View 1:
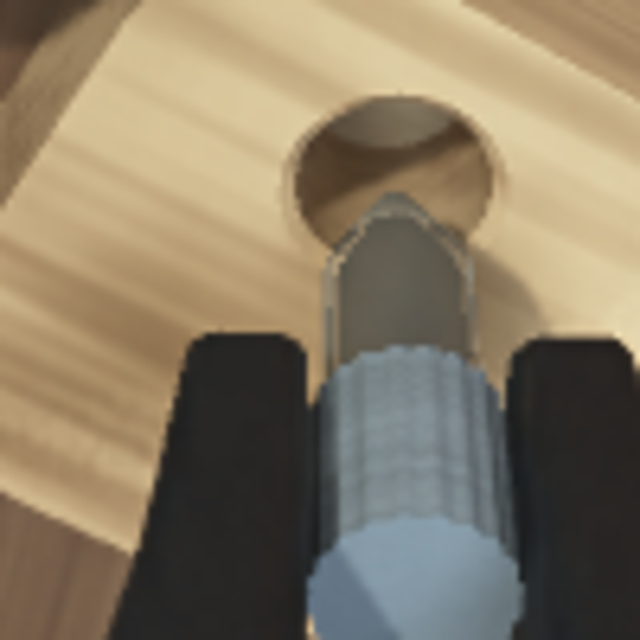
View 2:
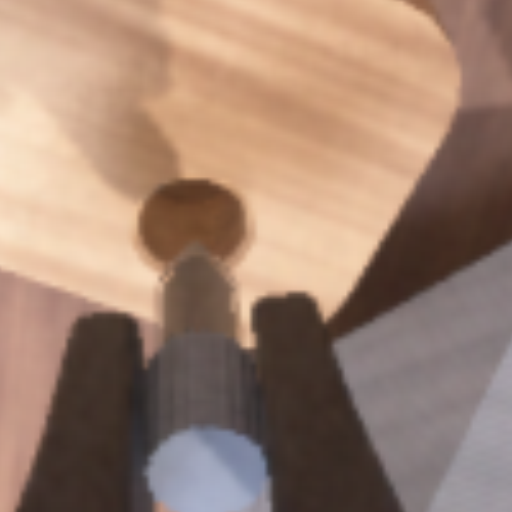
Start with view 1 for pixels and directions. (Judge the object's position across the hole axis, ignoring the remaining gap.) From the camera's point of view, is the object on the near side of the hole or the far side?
The near side.
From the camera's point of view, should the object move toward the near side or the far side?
Toward the far side.
